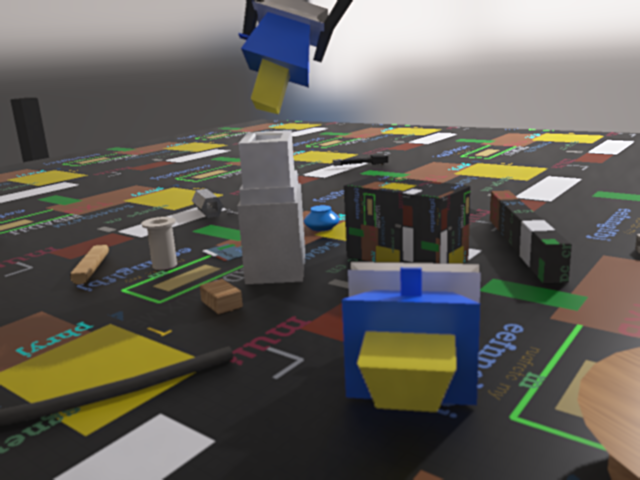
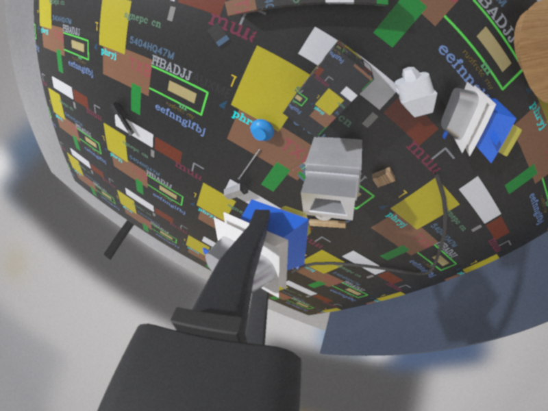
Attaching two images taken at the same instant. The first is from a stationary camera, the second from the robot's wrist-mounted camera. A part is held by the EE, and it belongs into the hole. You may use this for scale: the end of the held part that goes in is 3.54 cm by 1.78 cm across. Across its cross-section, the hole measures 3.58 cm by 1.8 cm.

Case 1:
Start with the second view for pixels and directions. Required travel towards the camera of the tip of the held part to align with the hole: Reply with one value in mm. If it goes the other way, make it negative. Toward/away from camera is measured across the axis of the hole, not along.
+8.1
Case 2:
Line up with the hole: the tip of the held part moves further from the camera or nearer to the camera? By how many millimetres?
8.1 mm nearer
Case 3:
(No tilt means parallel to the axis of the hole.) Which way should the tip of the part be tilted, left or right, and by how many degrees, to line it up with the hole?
Left, 19.7 degrees
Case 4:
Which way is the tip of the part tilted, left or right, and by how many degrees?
Right, 19.7 degrees
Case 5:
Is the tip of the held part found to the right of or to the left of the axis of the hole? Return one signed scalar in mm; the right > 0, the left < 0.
-26.5
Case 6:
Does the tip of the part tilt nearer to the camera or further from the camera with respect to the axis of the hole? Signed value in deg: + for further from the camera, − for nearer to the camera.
+16.6
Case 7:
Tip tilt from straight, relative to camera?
16.6° away from the camera.
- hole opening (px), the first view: (266, 136)
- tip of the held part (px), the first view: (265, 108)
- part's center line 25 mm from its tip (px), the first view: (275, 73)
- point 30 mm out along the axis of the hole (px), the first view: (262, 89)
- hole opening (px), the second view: (327, 206)
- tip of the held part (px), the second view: (295, 217)
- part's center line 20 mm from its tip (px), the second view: (282, 227)
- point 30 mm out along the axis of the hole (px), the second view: (322, 232)
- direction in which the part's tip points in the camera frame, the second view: [0.59, -0.40, 0.71]
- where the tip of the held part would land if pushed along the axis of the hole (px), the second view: (299, 205)
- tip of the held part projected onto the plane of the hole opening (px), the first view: (267, 130)
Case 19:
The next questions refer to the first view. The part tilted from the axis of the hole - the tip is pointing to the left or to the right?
left
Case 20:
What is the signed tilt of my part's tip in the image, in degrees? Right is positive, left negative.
-21.3°
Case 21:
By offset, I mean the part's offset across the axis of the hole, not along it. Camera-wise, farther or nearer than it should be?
Farther
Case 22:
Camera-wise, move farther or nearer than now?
Nearer
